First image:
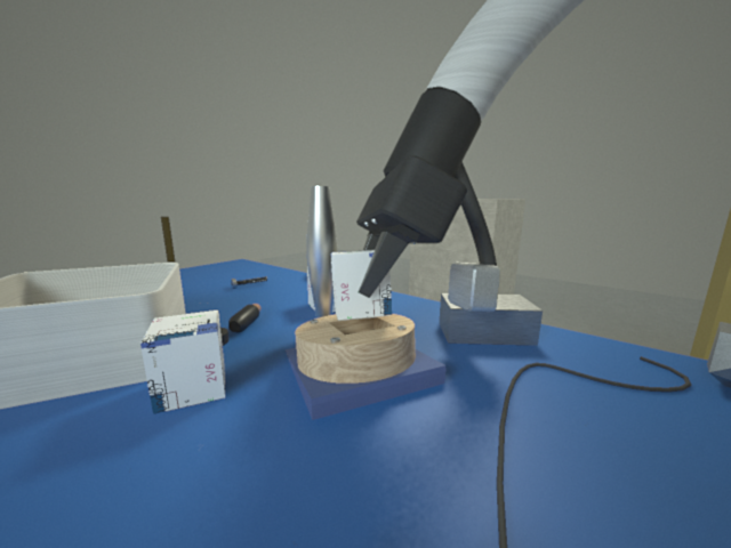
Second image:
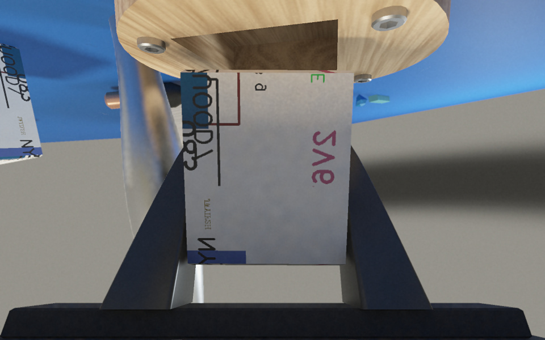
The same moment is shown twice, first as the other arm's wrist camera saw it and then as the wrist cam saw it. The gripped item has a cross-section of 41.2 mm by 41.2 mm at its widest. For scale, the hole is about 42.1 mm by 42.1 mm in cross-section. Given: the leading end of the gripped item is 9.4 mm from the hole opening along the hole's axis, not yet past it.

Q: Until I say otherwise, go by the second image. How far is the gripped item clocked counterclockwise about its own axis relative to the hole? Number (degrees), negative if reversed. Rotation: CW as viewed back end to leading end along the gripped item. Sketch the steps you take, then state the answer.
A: Across its leading end, its midline runs from (206, 86) to (330, 87)
Matched to the hole, that would run from (212, 89) to (332, 84)
So it's rolled about 14° clockwise
So: -14
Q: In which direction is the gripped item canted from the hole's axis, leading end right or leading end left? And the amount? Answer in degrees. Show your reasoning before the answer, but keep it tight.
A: Leading end at (268, 87)
30 mm back along its center line: (268, 179)
If it were straight, that would be at (268, 179)
The difference has a component of 0.5 px left
At about 2.99 px/mm, that's 0.5 / 2.99 = 0.2 mm
Its back end leans asin(0.2 / 30) = 0° that way
So: 0 degrees
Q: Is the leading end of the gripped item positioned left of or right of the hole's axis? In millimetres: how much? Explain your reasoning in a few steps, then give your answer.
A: Leading end at (268, 87), hole at (269, 57)
Gap along the axis ≈ 9.4 mm
Pushed straight in, it lands at (268, 56)
Its miss has a component of 1.2 px left
Scale that way ≈ 3.15 px/mm
Offset = 1.2 / 3.15 = 0.4 mm
So: 0.4 mm left
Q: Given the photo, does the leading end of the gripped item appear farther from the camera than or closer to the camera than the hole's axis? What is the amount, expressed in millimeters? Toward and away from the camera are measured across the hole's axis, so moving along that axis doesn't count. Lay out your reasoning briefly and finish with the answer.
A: The second image: leading end at (268, 87), hole at (269, 57)
The first image: leading end at (361, 312), hole at (360, 324)
Let g be the gap along the axis, d the offset away from the second image's camera, and s the offset to the right in the second image
s ≈ -0.4 mm
In the second image it looks 8.5 mm out along the axis: 0.95 g + 0.3 d = 8.5
In the first image it looks 1.3 mm across the axis (right is positive): -0.99 d + 0.12 s = 1.3
Solving: g = 9.4 mm, d = -1.4 mm
So: 1.4 mm closer
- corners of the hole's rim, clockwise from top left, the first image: (328, 322), (373, 315), (395, 326), (344, 334)
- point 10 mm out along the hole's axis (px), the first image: (359, 312)
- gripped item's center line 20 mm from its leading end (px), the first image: (360, 288)
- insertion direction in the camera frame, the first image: [0.05, 0.99, 0.11]
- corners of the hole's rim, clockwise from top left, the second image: (170, 38), (338, 19), (337, 70), (234, 77)
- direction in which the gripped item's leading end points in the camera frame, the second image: [0.00, -0.99, -0.12]
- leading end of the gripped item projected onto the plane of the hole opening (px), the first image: (362, 323)
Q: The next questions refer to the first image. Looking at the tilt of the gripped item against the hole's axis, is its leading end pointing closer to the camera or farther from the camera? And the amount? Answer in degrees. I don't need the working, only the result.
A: 0 degrees
